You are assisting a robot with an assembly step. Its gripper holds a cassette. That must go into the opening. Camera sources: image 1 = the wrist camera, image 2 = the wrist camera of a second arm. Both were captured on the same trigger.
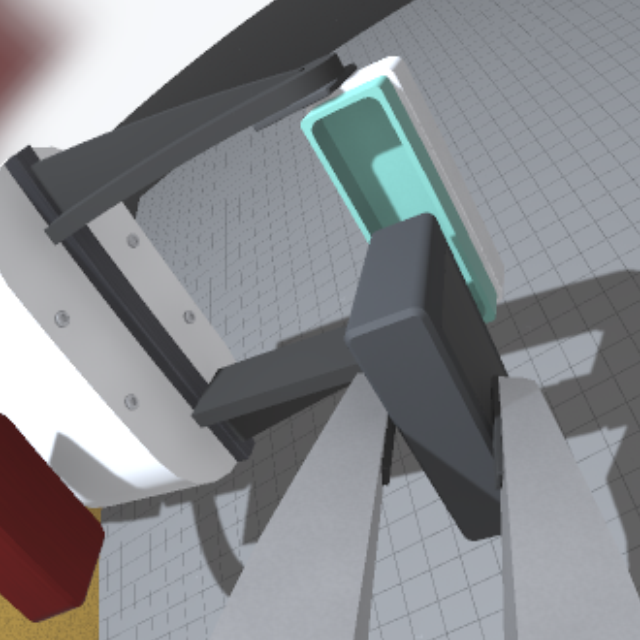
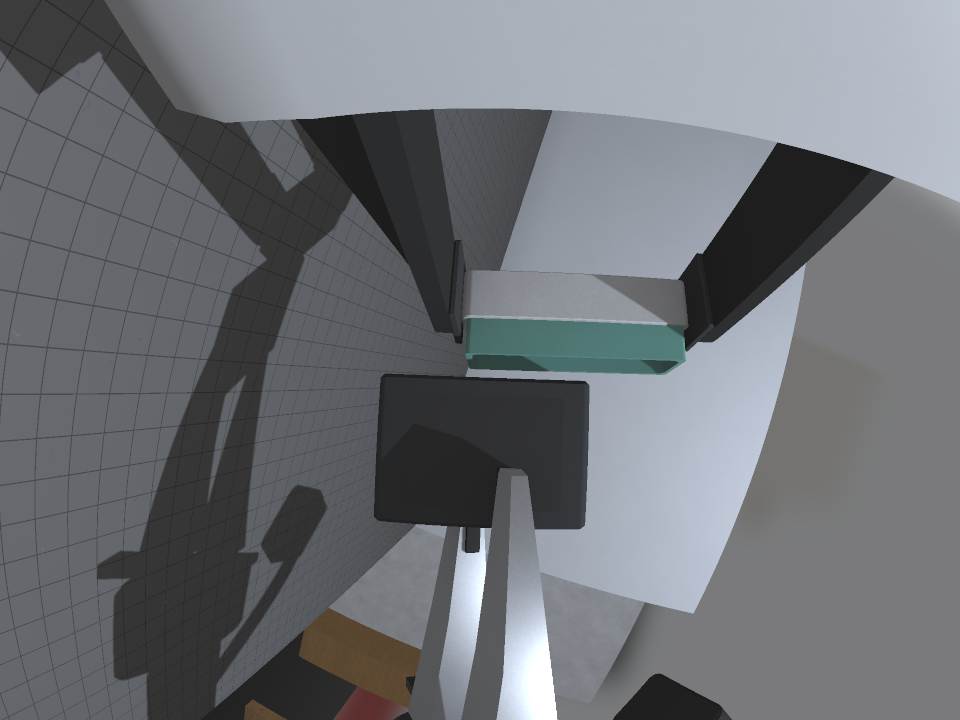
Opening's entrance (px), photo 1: (403, 224)
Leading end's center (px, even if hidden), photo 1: (452, 325)
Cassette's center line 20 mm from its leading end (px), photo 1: (450, 377)
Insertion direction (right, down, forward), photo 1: [0.09, -0.70, 0.71]
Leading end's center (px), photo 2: (485, 380)
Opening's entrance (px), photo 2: (575, 364)
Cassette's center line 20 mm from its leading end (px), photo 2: (482, 450)
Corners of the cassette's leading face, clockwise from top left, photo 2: (383, 373), (586, 380), (577, 386), (393, 379)
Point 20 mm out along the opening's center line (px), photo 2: (574, 433)
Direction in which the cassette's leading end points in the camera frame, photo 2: [0.04, -0.98, 0.17]
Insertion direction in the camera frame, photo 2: [0.04, -0.97, 0.25]
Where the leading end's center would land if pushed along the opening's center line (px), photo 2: (485, 362)
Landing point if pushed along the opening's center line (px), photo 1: (453, 313)
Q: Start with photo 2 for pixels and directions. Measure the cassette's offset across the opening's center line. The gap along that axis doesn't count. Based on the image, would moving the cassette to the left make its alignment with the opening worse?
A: Yes
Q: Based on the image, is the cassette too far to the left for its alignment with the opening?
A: Yes
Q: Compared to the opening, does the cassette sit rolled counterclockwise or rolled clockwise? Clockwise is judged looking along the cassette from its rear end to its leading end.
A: Clockwise
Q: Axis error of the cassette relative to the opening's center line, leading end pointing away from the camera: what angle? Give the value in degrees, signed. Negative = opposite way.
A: -4
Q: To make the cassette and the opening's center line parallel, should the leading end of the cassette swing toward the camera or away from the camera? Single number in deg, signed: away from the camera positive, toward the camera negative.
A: 4
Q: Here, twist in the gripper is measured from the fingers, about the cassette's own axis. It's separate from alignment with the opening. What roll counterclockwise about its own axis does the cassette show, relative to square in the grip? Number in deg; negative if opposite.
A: 24
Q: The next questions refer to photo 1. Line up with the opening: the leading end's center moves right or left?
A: Left
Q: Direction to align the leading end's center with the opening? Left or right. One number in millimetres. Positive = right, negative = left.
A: -15.9
